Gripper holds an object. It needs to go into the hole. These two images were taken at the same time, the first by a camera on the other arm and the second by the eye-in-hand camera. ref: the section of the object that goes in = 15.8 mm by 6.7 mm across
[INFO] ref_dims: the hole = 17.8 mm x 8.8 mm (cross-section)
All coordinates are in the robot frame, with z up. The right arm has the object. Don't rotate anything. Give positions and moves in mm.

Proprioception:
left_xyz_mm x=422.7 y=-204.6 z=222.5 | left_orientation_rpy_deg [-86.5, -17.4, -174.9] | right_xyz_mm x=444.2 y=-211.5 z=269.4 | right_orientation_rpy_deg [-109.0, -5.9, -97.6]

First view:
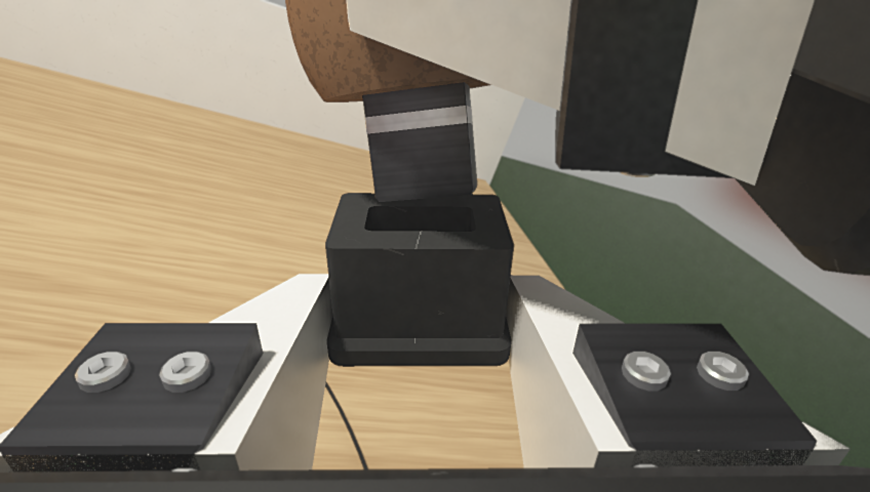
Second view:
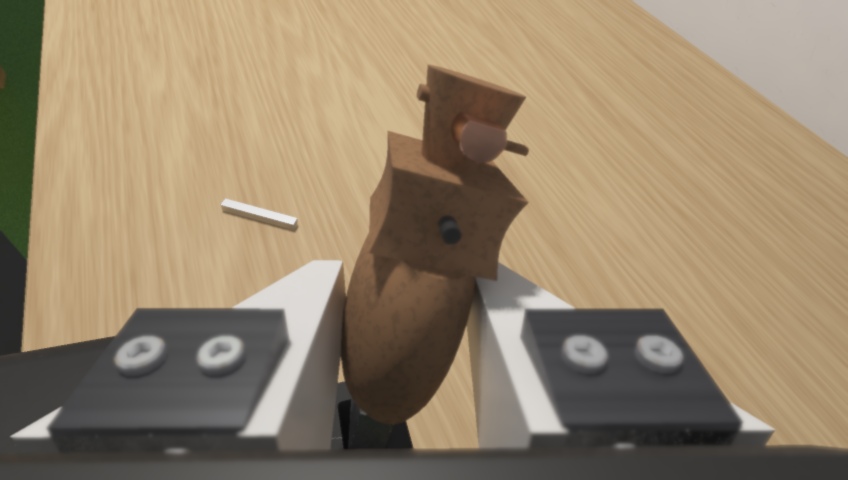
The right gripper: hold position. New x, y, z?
x=444.2 y=-211.5 z=269.4
